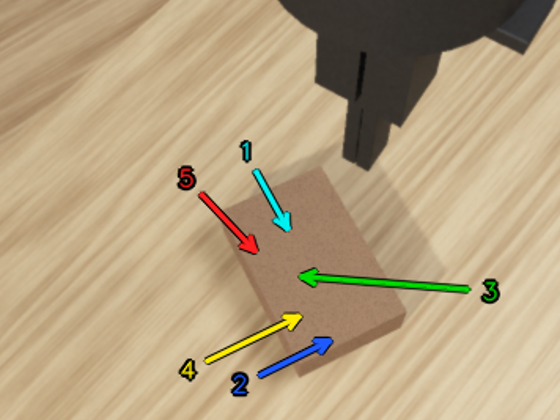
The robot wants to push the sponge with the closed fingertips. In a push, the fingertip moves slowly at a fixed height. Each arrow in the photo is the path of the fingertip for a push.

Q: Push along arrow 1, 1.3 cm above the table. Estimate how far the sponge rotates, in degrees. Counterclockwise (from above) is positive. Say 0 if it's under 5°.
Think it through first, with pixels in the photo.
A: The push goes from (256, 171) to (287, 228).
In the photo, it goes mostly down.
The center of mass is at (310, 269).
The push's line passes through the center of mass.
Pushing down, through the center of mass, slides it with almost no turn.
Answer: 0
